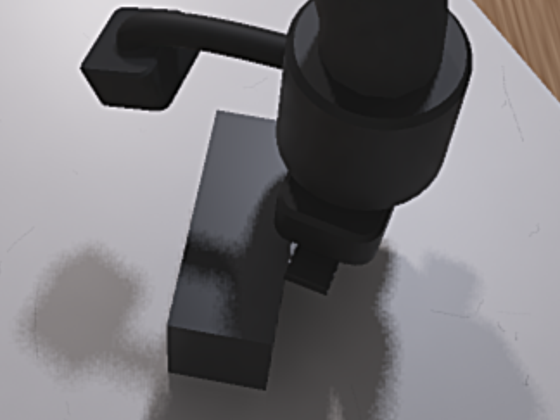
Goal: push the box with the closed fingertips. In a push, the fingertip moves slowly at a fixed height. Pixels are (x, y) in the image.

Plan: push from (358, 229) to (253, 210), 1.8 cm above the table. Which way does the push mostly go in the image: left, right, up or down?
left

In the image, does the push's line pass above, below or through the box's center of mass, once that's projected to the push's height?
Above it

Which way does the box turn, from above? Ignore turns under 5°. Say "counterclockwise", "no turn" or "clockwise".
counterclockwise
